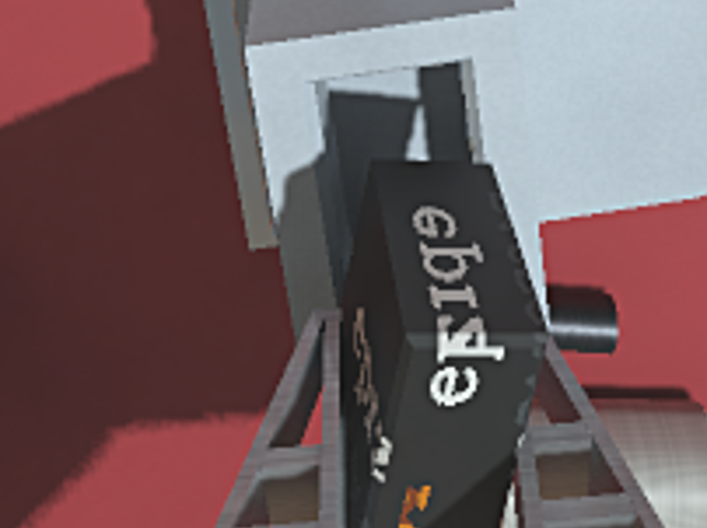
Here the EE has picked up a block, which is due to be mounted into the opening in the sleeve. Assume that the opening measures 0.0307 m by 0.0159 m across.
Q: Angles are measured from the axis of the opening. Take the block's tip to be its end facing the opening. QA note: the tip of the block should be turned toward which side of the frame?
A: Right

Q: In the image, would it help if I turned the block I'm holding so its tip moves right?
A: Yes

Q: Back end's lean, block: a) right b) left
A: a

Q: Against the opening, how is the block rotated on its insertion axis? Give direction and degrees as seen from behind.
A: Clockwise 18°

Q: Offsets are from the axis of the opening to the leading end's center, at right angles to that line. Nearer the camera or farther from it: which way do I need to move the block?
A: Nearer the camera.

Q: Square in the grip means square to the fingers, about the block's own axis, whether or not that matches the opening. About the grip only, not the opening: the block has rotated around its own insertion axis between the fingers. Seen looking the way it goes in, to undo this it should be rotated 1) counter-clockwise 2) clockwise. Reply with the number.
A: 1

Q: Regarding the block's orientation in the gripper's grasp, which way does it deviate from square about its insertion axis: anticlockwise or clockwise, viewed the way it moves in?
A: Clockwise
